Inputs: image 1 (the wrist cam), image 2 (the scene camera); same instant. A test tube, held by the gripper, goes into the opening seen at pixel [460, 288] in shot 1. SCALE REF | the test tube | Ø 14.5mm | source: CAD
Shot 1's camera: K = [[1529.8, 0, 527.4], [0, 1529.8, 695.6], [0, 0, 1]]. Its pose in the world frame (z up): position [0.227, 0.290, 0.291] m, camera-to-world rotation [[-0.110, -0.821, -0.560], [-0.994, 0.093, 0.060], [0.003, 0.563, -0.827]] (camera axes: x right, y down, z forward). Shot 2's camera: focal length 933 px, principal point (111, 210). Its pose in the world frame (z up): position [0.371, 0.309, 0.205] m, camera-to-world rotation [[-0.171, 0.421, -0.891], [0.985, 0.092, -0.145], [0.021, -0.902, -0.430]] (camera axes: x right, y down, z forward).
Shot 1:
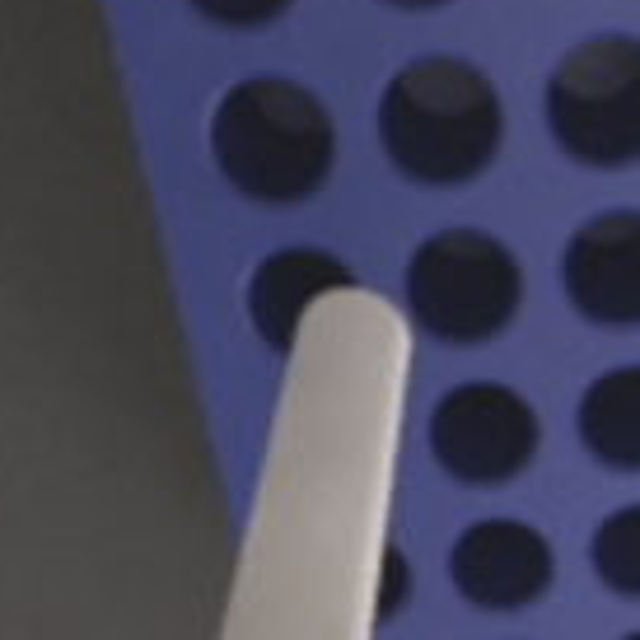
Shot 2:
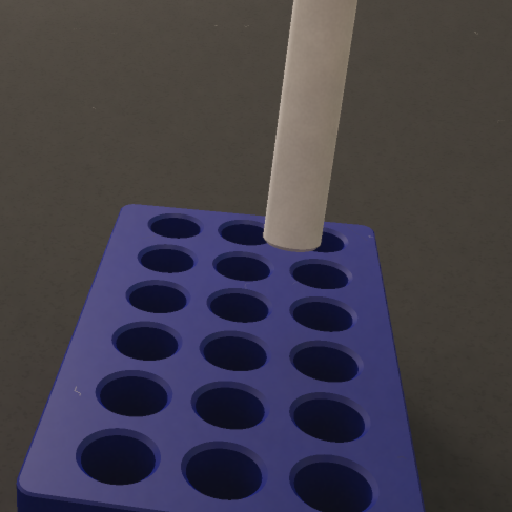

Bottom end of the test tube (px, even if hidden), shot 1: (354, 335)
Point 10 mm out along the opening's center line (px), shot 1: (457, 311)
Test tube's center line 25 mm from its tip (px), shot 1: (334, 437)
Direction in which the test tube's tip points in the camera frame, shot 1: [0.01, -0.67, 0.74]
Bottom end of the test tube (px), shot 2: (291, 242)
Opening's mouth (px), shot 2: (235, 350)
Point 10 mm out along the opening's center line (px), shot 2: (238, 320)
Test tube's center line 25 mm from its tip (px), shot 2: (304, 147)
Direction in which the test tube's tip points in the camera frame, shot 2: [-0.07, 0.95, 0.31]
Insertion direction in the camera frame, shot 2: [-0.02, 0.90, 0.43]
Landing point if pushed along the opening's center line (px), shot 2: (276, 373)
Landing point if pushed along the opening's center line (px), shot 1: (378, 239)

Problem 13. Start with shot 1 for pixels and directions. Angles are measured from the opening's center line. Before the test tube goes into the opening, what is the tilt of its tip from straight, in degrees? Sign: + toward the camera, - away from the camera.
+8°

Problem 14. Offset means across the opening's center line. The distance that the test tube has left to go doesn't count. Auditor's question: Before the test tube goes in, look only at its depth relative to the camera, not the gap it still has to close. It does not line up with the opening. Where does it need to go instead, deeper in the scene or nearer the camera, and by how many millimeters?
Deeper in the scene, 5 mm

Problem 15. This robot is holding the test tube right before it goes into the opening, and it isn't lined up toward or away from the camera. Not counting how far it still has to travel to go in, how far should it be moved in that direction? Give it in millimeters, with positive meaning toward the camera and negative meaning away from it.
-5 mm

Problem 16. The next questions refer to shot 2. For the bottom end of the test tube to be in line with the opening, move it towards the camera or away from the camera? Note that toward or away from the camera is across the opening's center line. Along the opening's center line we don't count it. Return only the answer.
Away
